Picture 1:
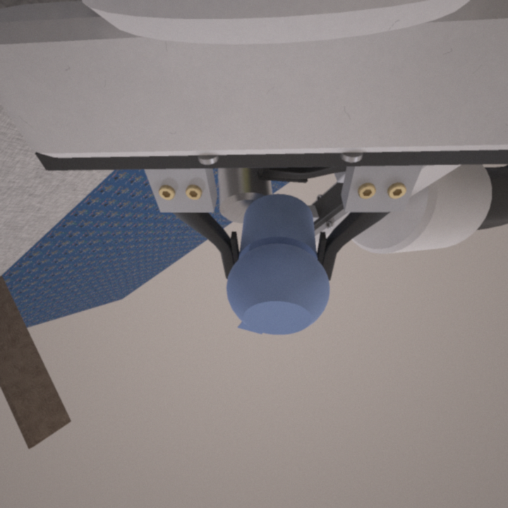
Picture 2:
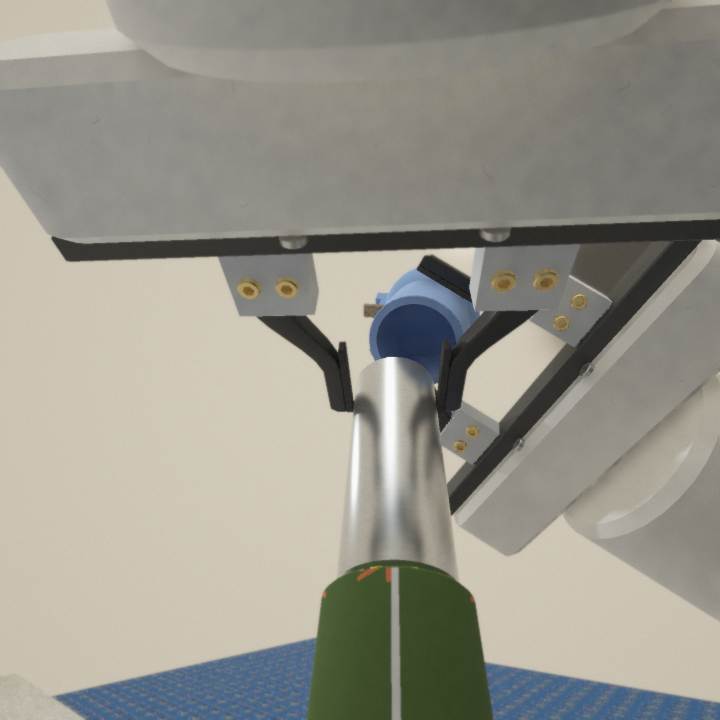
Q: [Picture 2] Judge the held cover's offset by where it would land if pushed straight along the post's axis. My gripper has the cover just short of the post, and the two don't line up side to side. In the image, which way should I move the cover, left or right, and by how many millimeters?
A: Left, 7 mm
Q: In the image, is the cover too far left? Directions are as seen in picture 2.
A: No
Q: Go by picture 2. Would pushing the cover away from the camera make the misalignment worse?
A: No
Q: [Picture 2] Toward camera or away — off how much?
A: 11 mm toward the camera.
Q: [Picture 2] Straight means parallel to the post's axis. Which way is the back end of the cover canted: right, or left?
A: It's canted right.
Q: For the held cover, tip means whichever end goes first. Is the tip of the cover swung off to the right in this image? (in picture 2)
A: No.
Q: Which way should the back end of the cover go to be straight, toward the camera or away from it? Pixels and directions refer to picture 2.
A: Toward the camera, by 16°.
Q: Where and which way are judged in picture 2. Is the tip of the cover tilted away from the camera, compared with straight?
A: No
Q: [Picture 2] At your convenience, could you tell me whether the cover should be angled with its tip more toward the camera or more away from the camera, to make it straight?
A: Away
